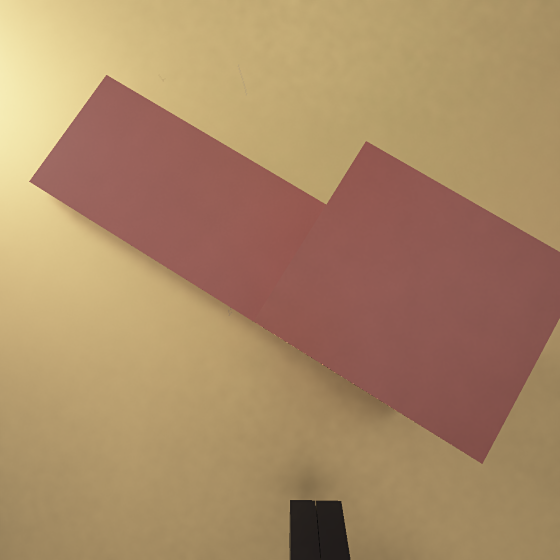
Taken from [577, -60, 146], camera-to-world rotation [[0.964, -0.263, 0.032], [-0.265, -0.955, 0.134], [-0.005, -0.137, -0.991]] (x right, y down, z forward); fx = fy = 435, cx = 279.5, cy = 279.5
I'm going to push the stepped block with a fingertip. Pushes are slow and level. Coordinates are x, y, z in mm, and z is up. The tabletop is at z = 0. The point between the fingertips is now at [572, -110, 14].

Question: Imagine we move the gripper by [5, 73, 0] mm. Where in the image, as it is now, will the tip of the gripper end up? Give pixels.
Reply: [265, 267]

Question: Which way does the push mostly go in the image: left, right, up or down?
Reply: up

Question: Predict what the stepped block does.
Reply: It slides, and turns clockwise by about 25° (seen from above).

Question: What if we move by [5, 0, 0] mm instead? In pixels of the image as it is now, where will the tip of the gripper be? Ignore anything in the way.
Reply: [332, 510]
